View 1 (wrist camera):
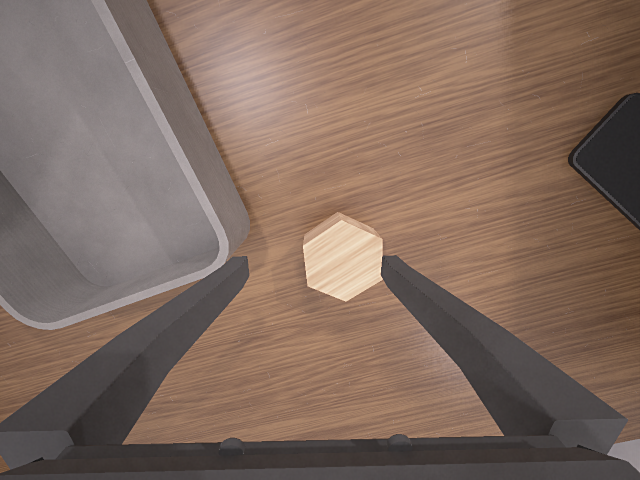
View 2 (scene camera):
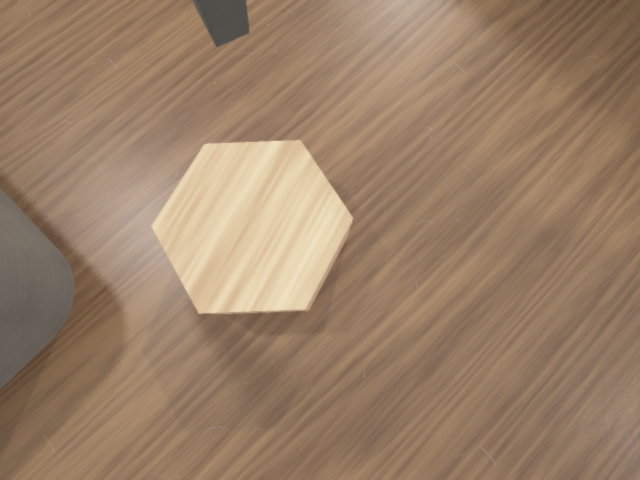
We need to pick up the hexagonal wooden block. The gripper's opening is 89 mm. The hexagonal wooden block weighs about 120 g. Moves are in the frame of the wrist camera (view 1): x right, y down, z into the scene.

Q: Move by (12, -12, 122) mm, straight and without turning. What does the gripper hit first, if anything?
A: The hexagonal wooden block

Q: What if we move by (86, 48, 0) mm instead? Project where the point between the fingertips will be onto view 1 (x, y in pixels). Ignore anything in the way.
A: (443, 337)

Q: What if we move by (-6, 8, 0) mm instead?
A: (306, 278)

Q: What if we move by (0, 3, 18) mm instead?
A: (315, 267)

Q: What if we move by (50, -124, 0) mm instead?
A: (390, 81)
